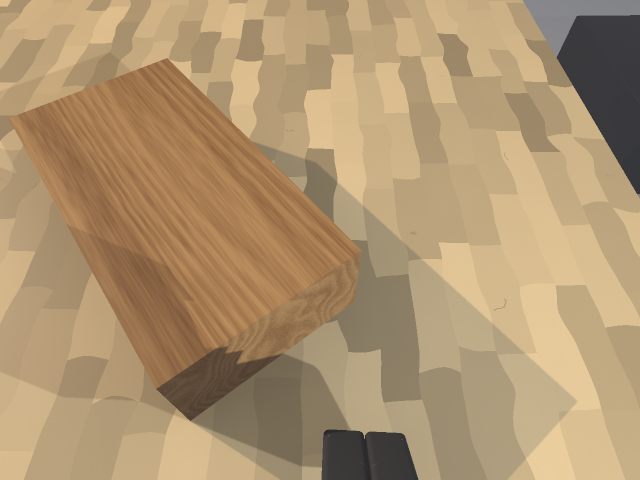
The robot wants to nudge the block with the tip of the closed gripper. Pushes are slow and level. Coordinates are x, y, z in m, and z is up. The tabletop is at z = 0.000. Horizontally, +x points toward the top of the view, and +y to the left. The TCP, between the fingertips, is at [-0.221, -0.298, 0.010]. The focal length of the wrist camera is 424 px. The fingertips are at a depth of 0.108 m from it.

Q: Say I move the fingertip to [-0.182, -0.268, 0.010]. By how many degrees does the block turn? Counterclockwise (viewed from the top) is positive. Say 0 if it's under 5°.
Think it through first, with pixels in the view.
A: The push goes from [363, 462] to [256, 321].
In the view, it goes mostly up.
The center of mass is at [176, 207]. Projected to the push's height, it's at [180, 217].
The push's line passes through the center of mass.
Pushing up, through the center of mass, slides it with almost no turn.
Answer: 0

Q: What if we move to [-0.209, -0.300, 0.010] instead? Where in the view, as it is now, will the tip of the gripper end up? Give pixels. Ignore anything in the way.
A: [364, 412]
